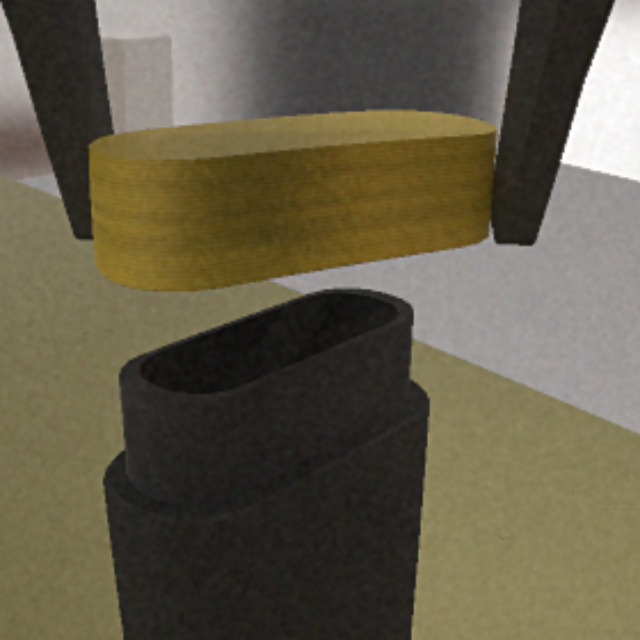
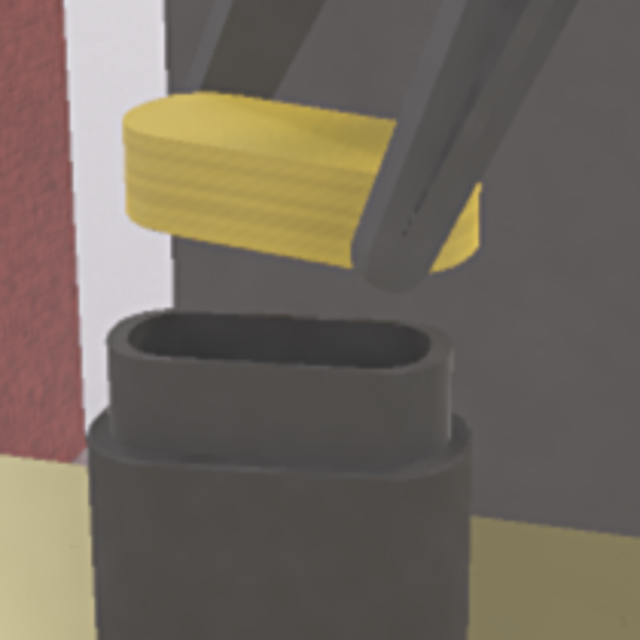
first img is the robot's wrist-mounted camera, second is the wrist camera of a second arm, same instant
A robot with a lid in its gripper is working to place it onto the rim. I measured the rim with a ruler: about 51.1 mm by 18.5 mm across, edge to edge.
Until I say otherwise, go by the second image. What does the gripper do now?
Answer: Twist the lid 18 deg anticlockwise, as seen from its upper end. Move the lid 3 mm to the left and 6 mm toward the viewer. Then guide it straight on.

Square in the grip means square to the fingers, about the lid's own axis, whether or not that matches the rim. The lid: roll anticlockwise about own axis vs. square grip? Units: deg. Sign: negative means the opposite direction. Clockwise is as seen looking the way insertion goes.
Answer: +31
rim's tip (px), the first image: (278, 336)
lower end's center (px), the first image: (304, 243)
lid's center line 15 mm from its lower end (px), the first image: (306, 130)
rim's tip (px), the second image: (280, 339)
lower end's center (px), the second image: (300, 227)
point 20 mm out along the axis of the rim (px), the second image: (279, 214)
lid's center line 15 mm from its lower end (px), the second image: (299, 132)
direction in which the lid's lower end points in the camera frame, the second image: [-0.05, 0.95, 0.32]
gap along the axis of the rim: 16 mm
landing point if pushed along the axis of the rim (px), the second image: (301, 322)
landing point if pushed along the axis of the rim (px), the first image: (303, 352)

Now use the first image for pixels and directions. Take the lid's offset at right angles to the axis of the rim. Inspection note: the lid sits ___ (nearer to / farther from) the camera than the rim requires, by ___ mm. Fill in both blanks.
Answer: Nearer to, 6 mm

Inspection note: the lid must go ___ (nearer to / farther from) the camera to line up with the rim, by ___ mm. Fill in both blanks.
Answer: Farther from, 6 mm
